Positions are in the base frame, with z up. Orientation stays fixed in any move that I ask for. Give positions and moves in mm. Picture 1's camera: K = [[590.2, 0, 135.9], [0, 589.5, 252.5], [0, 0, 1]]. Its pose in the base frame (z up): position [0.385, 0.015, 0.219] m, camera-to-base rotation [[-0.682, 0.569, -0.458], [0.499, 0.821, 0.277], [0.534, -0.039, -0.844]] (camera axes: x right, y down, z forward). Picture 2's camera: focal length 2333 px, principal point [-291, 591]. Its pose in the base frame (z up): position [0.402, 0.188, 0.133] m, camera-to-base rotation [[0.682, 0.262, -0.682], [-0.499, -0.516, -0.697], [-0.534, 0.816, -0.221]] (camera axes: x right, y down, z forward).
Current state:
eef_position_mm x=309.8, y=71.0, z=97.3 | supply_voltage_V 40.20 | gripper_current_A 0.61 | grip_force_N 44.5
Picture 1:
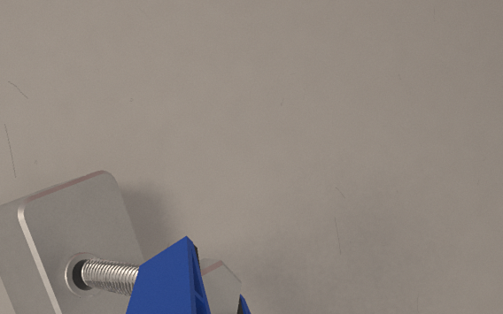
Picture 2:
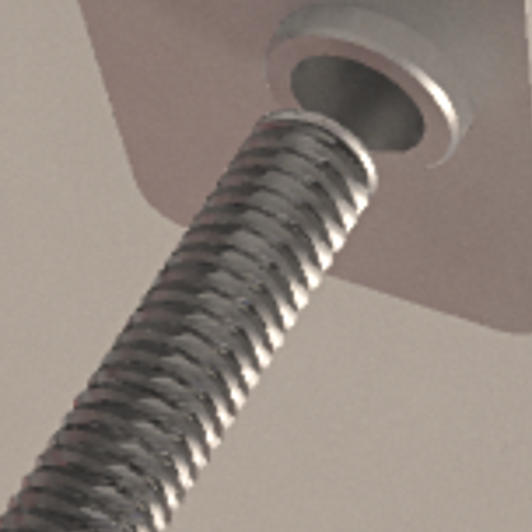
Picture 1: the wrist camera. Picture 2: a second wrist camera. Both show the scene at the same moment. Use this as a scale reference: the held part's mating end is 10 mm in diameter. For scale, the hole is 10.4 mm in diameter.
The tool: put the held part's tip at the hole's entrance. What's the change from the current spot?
x=0.9, y=0.3, z=-4.6
